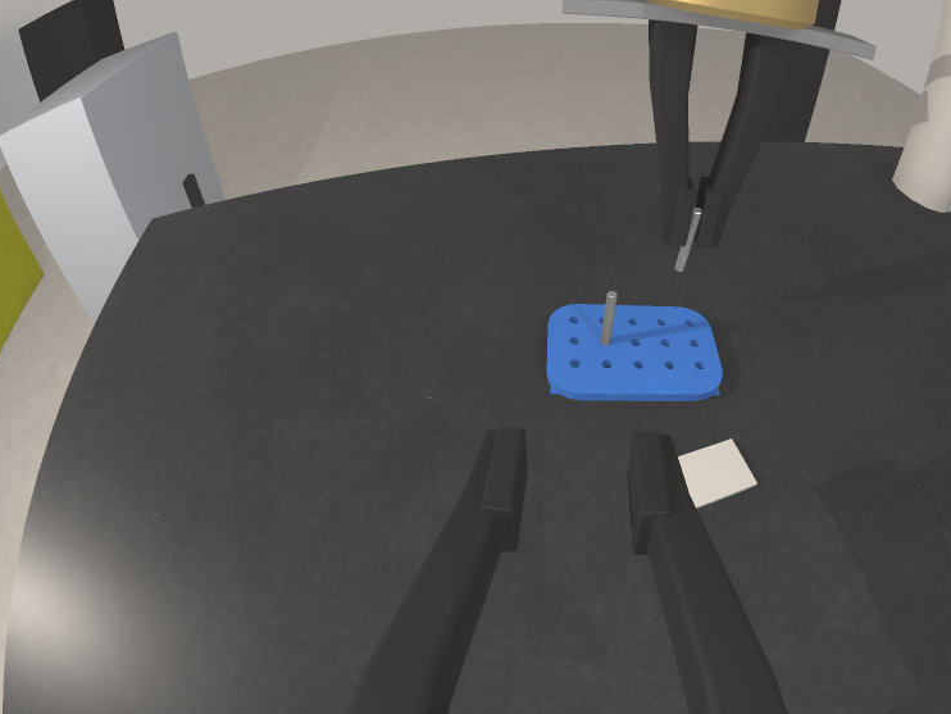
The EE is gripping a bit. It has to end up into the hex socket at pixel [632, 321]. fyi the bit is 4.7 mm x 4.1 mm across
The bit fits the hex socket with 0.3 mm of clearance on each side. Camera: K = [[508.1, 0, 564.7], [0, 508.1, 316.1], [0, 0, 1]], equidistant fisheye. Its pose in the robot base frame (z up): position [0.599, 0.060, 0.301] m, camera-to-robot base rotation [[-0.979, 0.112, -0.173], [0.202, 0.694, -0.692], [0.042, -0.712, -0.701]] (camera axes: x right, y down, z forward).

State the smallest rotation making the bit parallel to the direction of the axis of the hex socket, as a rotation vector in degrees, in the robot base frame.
[7, 0, 0]
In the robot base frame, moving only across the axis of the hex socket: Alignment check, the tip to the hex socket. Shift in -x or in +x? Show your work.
Move right ≈ -16.6 mm, along [-0.89, 0.46, 0.00]
Move away from the camera ≈ -10.3 mm, along [-0.46, -0.89, 0.00]
x: -16.6 × -0.89 + -10.3 × -0.46 = 19.5 mm
Answer: +x
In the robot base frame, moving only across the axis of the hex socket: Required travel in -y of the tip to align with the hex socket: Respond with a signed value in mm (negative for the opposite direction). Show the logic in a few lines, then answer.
Move right ≈ -16.6 mm, along [-0.89, 0.46, 0.00]
Move away from the camera ≈ -10.3 mm, along [-0.46, -0.89, 0.00]
y: -16.6 × 0.46 + -10.3 × -0.89 = 1.5 mm
Answer: -1.5
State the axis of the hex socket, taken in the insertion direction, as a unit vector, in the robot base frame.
[0.00, 0.00, -1.00]
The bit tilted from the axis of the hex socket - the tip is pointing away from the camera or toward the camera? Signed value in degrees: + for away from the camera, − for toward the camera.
6
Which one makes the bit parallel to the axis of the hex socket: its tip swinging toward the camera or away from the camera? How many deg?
toward, 6°
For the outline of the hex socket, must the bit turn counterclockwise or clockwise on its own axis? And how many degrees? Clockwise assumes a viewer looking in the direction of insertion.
Hard to tell from this view: probably between 29° clockwise and 17° counterclockwise. I'd look again from closer, or from another side.
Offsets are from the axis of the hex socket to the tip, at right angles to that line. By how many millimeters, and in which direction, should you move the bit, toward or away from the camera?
10.3 mm toward the camera
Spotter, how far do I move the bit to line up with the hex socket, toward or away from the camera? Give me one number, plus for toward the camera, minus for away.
+10.3 mm
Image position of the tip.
(679, 268)
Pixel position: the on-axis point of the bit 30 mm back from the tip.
(694, 221)
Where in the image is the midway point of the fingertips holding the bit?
(688, 236)
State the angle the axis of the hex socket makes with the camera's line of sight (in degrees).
46°
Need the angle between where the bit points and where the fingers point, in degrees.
11°
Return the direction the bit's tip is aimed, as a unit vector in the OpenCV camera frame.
[-0.06, 0.62, 0.78]
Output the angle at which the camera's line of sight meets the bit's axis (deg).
47°
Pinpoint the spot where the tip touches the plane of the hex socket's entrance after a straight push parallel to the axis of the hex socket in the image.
(667, 315)
